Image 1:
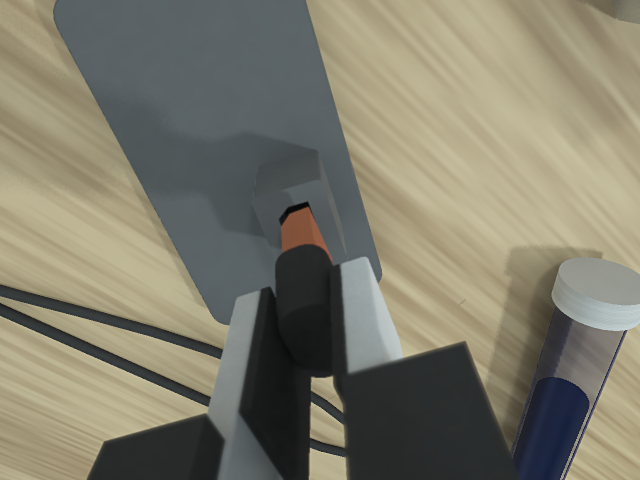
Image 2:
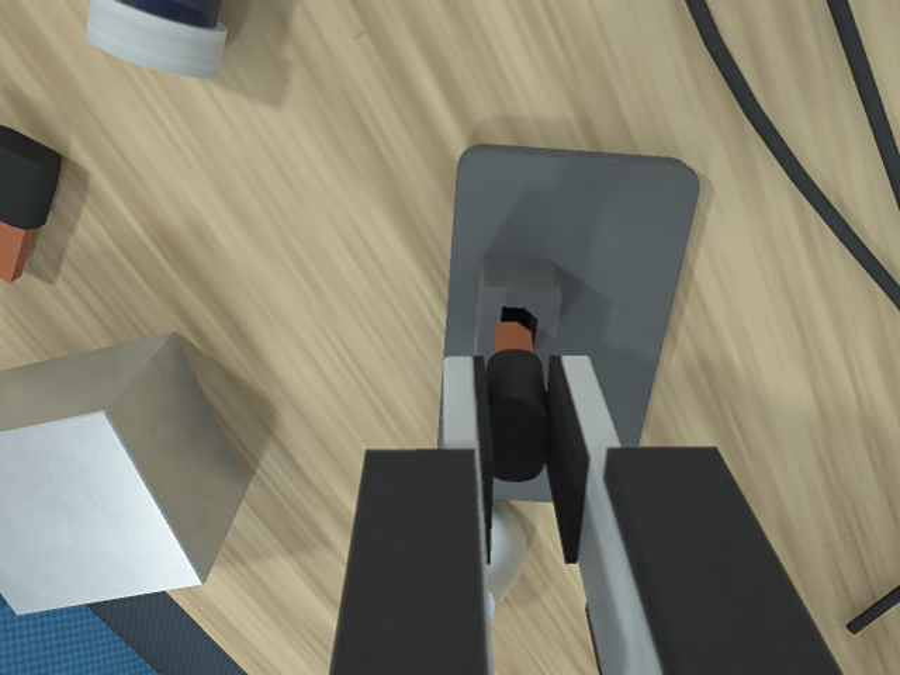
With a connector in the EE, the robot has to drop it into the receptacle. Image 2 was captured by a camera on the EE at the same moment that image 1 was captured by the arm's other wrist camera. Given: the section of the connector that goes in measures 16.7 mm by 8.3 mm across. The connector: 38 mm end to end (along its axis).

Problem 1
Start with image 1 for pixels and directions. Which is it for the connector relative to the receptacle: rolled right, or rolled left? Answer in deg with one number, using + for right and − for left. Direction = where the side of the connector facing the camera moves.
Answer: -4

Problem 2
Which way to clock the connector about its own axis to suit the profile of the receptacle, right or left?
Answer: Right

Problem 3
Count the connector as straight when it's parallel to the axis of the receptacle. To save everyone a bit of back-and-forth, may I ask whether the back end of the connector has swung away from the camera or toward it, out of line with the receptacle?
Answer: Away

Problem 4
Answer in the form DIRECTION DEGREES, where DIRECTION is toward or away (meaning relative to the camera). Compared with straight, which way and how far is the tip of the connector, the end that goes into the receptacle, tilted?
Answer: toward 2

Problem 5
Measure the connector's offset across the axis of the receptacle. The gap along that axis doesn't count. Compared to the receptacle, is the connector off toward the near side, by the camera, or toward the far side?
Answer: Toward the near side, 1 mm.

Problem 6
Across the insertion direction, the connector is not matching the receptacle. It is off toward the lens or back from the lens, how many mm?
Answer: Toward the lens, 1 mm.

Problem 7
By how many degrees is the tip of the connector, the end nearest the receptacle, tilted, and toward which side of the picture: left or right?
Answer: 3° to the left
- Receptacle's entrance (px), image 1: (301, 233)
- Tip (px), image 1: (305, 238)
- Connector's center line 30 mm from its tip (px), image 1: (315, 316)
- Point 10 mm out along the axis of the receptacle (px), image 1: (302, 253)
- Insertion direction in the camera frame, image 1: [-0.04, -0.51, 0.86]
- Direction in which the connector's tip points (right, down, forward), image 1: [-0.10, -0.53, 0.84]
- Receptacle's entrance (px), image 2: (516, 339)
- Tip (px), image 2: (512, 353)
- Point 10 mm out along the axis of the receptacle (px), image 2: (519, 359)
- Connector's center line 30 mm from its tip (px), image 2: (514, 419)
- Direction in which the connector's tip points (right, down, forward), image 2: [0.07, -0.42, 0.91]
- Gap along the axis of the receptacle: 5 mm
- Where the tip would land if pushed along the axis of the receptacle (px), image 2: (511, 343)
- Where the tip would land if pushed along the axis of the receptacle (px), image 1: (304, 228)

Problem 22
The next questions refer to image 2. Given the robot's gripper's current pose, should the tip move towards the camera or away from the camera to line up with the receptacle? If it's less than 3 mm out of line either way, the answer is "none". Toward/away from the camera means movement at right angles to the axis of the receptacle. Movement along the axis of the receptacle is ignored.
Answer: none

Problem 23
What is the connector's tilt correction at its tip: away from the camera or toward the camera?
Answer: The tip needs 3° toward the camera.

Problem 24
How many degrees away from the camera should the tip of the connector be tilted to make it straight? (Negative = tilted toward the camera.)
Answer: -3°
